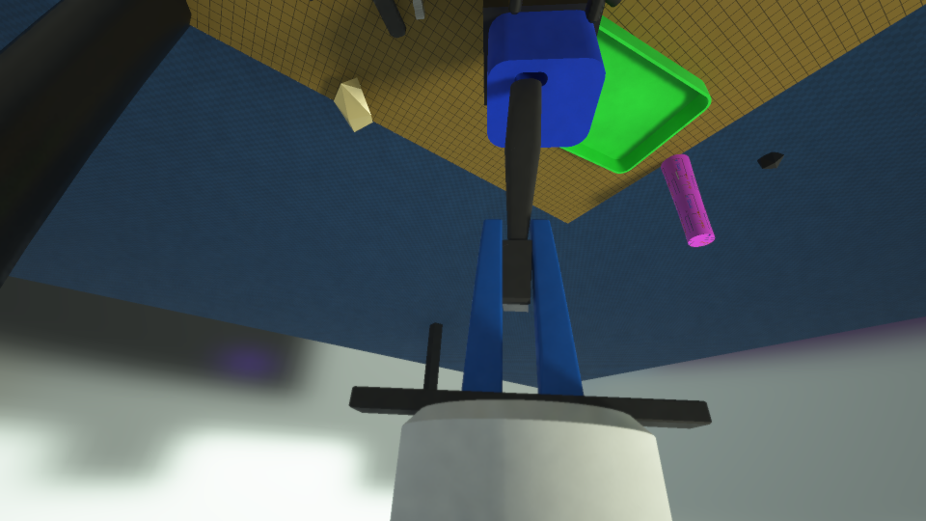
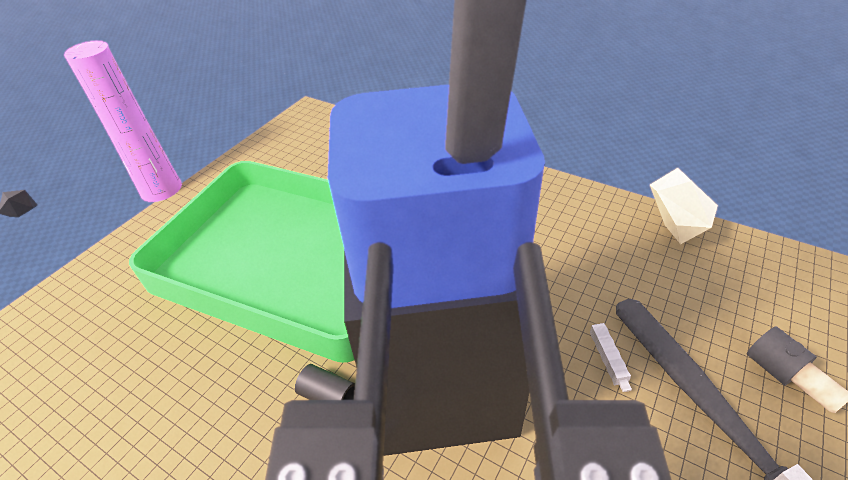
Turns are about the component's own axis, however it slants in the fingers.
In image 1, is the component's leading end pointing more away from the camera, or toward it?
away

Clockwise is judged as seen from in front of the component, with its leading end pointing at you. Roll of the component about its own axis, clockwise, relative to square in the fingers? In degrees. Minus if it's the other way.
7

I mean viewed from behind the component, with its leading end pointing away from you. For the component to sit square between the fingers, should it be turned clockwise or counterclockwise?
clockwise

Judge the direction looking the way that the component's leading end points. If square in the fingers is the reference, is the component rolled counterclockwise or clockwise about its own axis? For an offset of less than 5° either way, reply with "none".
counterclockwise
